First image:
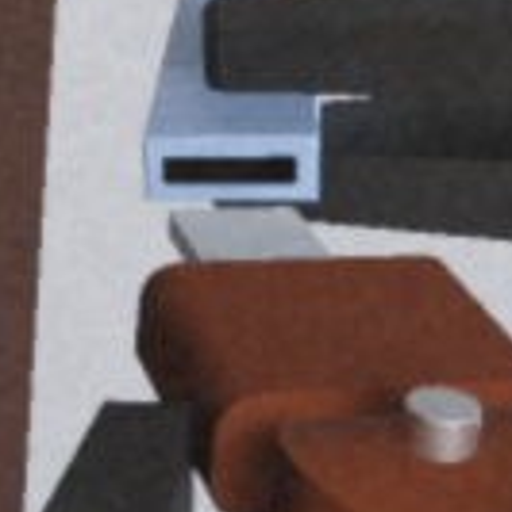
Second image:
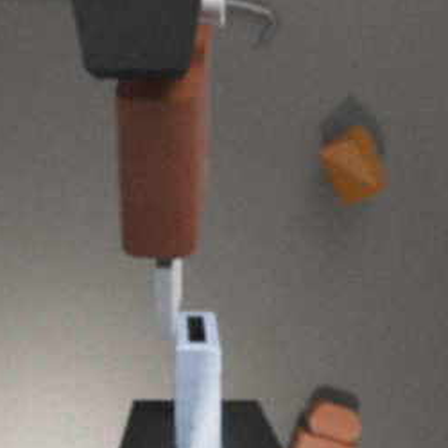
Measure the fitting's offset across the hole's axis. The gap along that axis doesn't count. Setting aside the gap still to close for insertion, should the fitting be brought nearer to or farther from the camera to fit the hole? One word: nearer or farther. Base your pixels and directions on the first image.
nearer
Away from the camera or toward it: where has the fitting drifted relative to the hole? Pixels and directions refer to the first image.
Away from it
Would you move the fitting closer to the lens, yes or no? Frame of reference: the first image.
Yes
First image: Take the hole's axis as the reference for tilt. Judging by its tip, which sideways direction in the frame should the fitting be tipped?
Right
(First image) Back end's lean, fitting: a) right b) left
a
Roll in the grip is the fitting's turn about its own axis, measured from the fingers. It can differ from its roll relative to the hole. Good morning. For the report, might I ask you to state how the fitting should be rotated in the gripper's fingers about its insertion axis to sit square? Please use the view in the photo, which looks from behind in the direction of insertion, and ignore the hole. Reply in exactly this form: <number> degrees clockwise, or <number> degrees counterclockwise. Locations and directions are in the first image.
5 degrees counterclockwise
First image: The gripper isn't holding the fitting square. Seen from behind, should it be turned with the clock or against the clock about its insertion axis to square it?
It should be turned against the clock.
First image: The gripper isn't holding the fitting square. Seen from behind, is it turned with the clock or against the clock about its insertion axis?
It's turned with the clock.
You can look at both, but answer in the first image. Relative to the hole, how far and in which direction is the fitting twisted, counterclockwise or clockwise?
It's twisted 7° clockwise.
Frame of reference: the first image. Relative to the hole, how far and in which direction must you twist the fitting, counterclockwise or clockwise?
Twist it 7° counterclockwise.
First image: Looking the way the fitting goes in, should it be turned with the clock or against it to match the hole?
Against it
